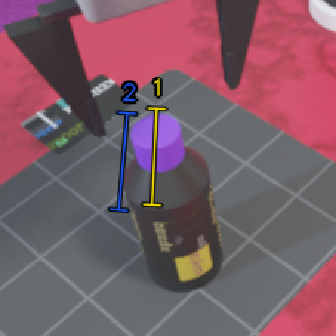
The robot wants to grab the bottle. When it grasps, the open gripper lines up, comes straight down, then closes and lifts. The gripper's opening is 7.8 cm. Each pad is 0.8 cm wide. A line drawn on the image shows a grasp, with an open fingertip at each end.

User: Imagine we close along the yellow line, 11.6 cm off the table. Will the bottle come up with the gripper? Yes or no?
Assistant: Yes
